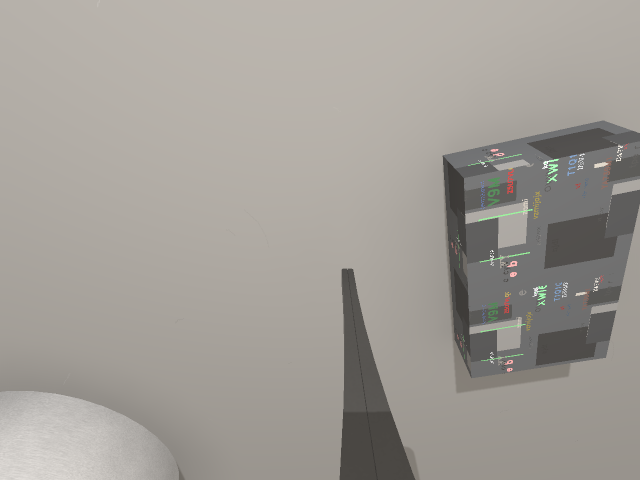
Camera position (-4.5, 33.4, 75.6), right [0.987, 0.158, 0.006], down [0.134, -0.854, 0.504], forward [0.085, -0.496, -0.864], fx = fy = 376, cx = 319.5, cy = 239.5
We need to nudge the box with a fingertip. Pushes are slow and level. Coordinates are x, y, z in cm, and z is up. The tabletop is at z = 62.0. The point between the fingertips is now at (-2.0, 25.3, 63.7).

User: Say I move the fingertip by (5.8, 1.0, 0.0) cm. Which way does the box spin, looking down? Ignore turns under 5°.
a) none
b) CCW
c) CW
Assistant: a

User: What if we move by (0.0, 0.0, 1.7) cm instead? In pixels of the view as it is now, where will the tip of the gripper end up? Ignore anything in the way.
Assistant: (350, 302)

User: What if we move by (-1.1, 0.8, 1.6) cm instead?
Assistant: (322, 276)
